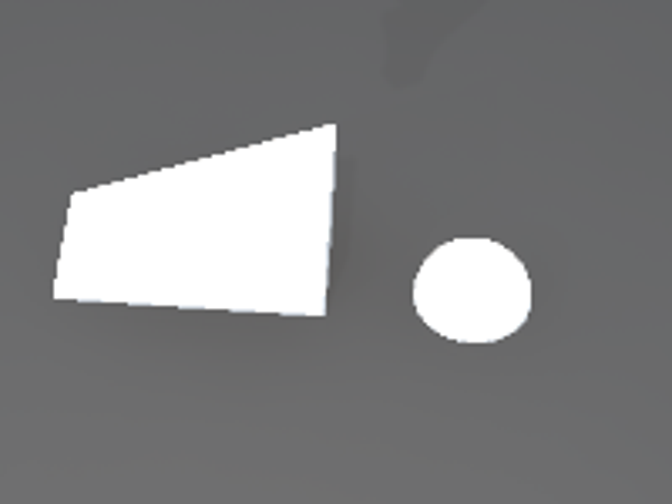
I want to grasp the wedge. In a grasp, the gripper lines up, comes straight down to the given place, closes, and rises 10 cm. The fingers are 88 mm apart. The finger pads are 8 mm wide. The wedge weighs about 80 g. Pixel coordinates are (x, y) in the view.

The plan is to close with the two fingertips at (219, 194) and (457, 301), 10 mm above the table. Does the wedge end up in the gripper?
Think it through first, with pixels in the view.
Way in: a finger hits the wedge at (220, 155).
Answer: No
